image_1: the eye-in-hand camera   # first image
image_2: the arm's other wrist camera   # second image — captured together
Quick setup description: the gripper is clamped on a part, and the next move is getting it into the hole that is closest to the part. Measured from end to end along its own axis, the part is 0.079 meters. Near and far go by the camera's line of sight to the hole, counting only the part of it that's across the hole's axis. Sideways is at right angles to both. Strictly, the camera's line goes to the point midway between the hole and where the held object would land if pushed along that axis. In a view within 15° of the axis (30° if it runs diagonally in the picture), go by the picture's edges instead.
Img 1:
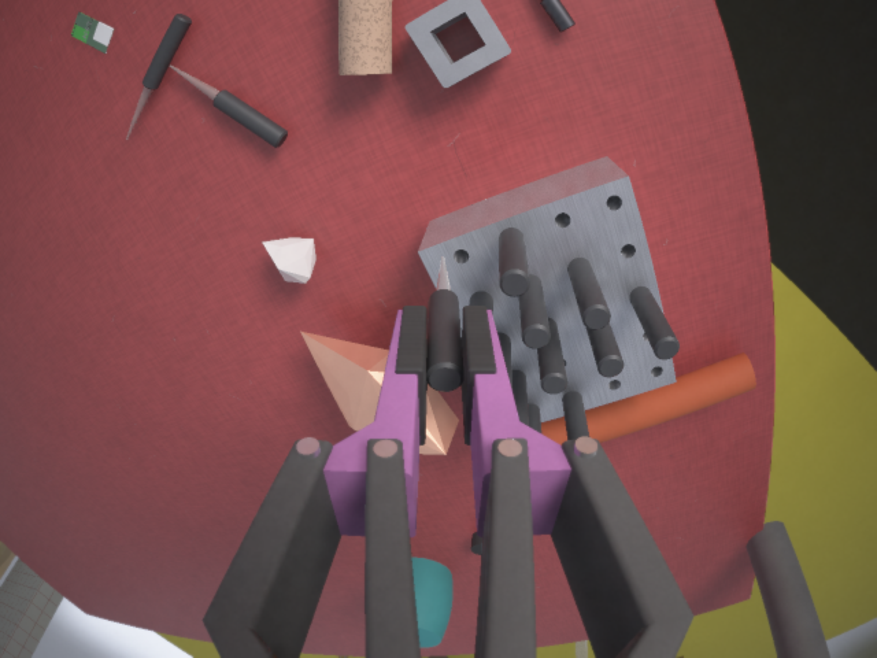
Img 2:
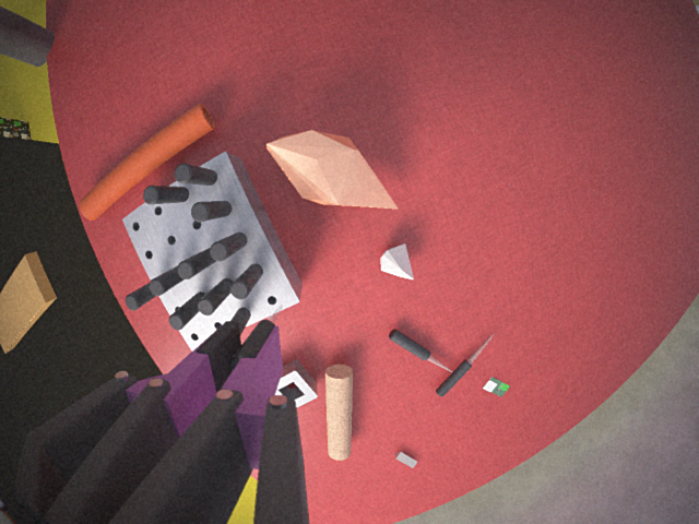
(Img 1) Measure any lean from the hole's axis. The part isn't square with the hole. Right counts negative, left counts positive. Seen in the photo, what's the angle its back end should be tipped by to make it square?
6°

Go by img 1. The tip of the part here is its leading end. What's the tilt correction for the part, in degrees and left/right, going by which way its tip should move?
6° right

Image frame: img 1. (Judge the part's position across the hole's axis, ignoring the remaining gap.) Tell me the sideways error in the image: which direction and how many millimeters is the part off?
Left, 7 mm

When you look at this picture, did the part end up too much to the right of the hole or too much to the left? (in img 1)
left
